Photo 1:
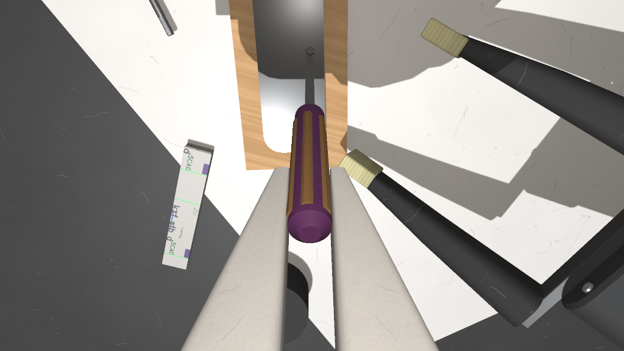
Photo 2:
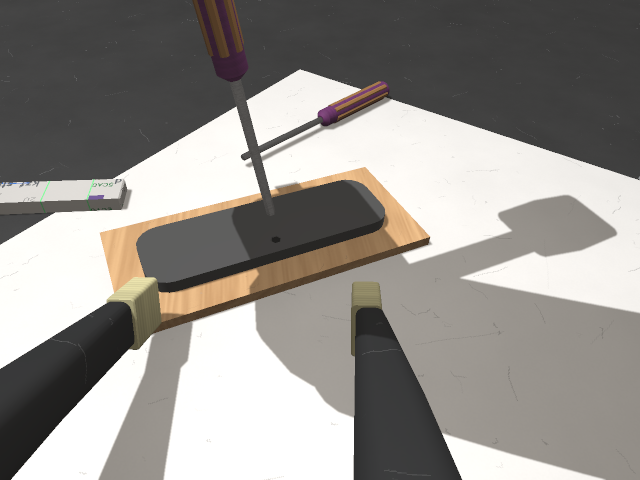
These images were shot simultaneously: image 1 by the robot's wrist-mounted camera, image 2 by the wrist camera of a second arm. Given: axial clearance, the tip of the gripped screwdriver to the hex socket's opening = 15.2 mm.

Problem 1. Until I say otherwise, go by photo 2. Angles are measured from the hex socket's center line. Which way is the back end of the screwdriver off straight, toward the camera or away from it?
Toward the camera, by 3.2°.
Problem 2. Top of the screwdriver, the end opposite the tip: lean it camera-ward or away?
Away
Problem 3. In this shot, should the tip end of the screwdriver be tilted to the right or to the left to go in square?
It should be tilted to the left.
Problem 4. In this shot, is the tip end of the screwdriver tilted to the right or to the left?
It's tilted to the right.
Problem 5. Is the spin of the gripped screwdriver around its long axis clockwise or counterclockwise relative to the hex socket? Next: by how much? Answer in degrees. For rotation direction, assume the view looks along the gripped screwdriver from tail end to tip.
Can't tell exactly from this view: somewhere between 19.0° clockwise and 14.0° counterclockwise. A closer look or another angle would help.
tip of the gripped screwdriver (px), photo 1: (309, 59)
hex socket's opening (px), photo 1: (310, 51)
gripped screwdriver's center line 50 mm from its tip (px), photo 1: (309, 100)
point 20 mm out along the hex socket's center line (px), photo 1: (310, 56)
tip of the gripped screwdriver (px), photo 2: (271, 213)
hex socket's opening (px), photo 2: (275, 239)
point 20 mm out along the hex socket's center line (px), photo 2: (275, 203)
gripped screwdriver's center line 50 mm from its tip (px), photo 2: (243, 110)
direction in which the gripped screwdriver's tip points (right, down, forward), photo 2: [0.13, 0.68, 0.72]
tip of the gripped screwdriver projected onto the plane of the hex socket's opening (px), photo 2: (271, 239)
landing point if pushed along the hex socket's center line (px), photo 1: (309, 55)
